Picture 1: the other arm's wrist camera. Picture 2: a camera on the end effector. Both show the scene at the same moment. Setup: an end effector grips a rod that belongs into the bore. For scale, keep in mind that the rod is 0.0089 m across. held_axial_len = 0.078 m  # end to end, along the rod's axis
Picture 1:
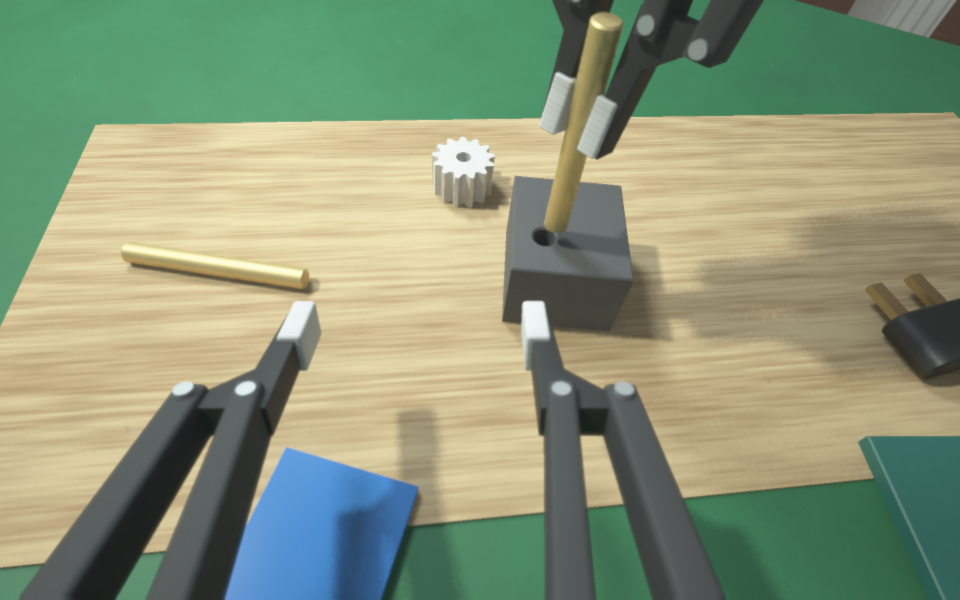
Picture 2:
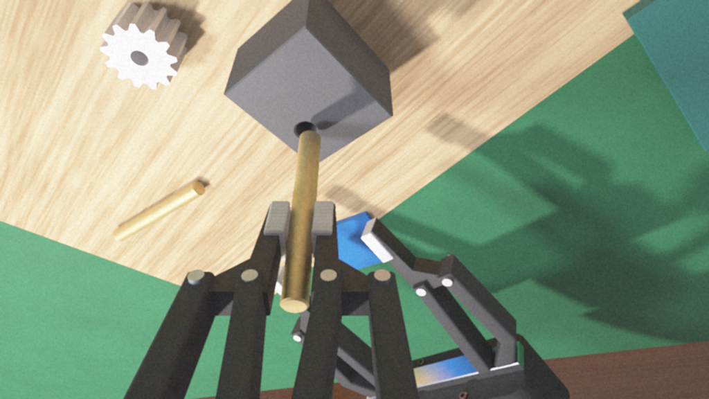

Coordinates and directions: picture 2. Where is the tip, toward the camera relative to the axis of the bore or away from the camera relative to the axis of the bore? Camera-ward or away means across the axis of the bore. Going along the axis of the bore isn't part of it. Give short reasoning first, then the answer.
Picture 2: tip at (310, 137), bore at (306, 130)
Picture 1: tip at (555, 225), bore at (544, 236)
Let g be the gap along the axis, d the offset away from picture 2's camera, and s the offset to the right in picture 2
s ≈ 2.1 mm
In picture 2 it looks 2.6 mm out along the axis: 0.65 g + 0.76 d - 0.01 s = 2.6
In picture 1 it looks 4.8 mm out along the axis: 0.69 g - 0.56 d - 0.45 s = 4.8
Solving: g = 6.6 mm, d = -2.2 mm
Answer: Toward
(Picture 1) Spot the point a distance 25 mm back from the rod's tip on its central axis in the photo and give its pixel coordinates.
(568, 174)
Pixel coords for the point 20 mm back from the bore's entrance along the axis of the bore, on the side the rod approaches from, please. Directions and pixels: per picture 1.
(553, 198)
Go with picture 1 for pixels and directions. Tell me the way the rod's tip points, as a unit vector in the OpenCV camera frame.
[-0.07, 0.59, 0.81]
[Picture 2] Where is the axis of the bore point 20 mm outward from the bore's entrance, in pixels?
(302, 163)
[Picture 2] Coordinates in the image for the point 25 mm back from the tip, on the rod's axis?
(306, 181)
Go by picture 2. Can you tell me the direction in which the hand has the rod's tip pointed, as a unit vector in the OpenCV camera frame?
[0.00, -0.75, 0.67]
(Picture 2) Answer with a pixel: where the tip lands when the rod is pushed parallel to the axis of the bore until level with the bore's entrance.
(311, 127)
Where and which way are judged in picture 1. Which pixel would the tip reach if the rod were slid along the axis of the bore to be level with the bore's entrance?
(552, 237)
